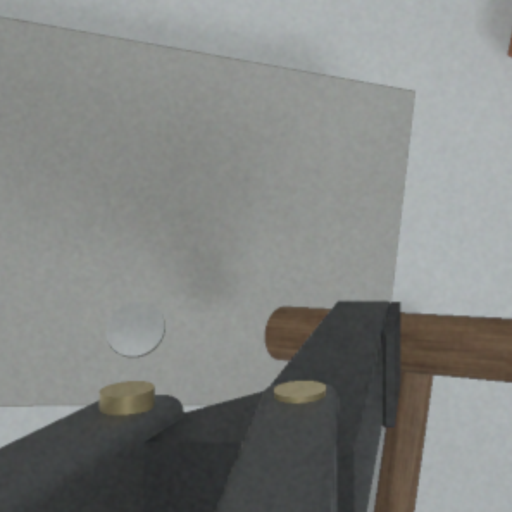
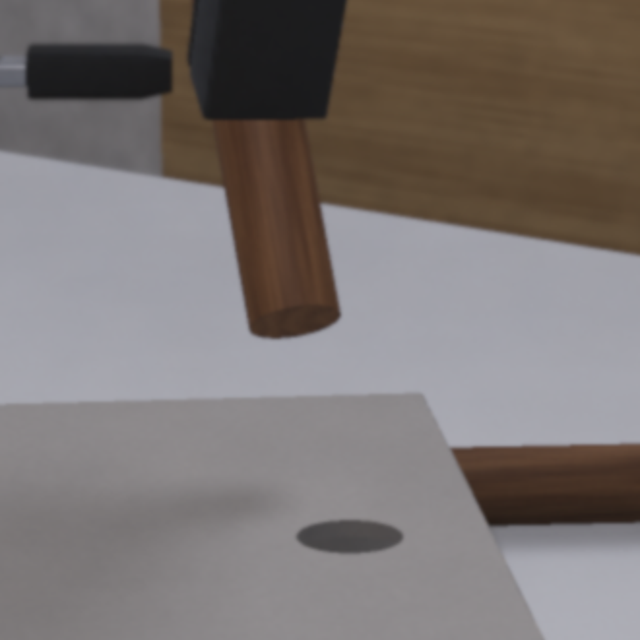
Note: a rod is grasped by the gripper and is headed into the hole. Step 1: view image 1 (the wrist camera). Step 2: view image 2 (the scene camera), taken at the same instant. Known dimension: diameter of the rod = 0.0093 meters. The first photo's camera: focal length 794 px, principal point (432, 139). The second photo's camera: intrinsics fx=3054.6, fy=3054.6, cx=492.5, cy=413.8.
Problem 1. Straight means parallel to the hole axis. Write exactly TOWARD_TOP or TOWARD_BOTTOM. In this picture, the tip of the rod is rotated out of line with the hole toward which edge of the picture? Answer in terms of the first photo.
TOWARD_BOTTOM
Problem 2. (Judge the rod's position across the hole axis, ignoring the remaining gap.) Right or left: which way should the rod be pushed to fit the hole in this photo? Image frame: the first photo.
It should be pushed to the left.
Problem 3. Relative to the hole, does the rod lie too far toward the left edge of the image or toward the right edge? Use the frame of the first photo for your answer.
It lies too far toward the right edge.
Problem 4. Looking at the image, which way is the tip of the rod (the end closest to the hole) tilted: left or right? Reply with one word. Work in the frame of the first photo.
left
